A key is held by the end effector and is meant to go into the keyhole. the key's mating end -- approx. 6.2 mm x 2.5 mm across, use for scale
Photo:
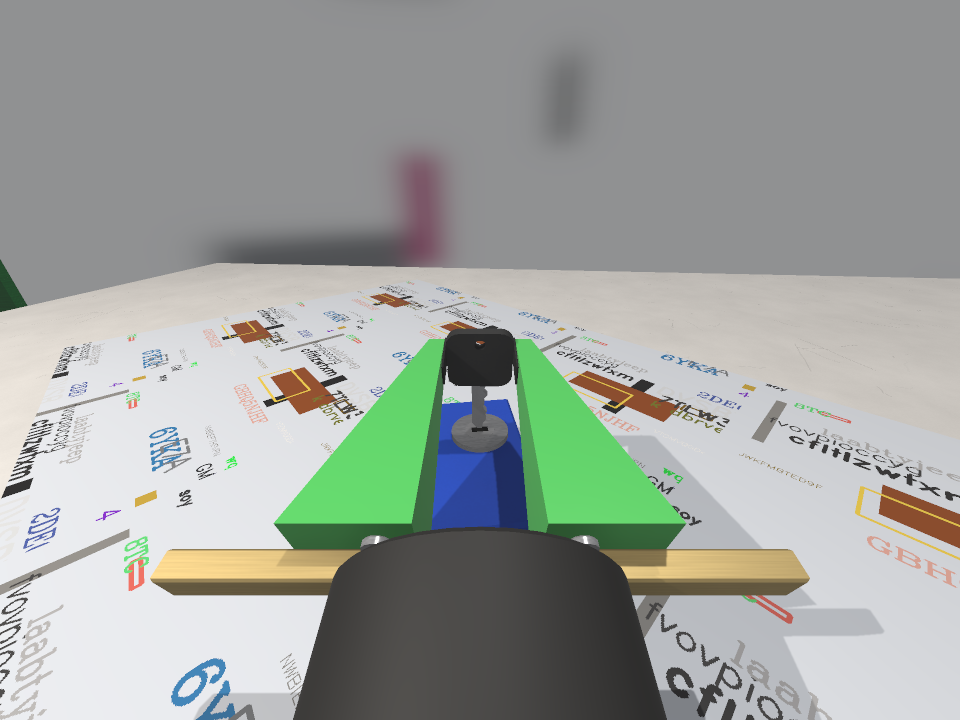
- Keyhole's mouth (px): [479, 429]
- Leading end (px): [479, 425]
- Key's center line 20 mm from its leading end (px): [479, 390]
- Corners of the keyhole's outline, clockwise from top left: [471, 427], [487, 426], [488, 430], [472, 432]
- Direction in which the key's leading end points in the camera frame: [0.00, 0.79, 0.61]
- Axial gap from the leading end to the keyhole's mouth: 1.3 mm
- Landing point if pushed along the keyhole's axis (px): [479, 428]
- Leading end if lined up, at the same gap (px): [479, 426]
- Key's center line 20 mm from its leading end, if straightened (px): [478, 384]
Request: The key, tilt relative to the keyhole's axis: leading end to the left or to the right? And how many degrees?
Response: Left, 0.9°
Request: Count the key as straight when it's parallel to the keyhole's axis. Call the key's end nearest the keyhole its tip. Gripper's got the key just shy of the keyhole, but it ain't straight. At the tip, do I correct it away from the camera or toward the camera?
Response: Toward
